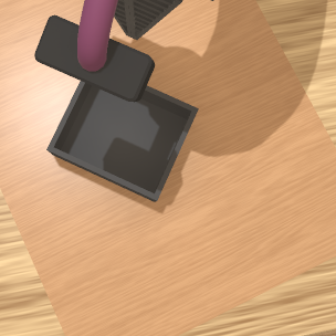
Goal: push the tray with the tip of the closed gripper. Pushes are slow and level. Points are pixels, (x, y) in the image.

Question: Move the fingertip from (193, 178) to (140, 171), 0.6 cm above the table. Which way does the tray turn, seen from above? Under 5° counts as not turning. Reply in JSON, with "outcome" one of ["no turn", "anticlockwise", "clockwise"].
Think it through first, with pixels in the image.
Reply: In the image, it goes mostly left.
The center of mass is at (123, 133).
The push's line passes below the center of mass.
Pushing left, below the center of mass, turns it clockwise.
Answer: {"outcome": "clockwise"}
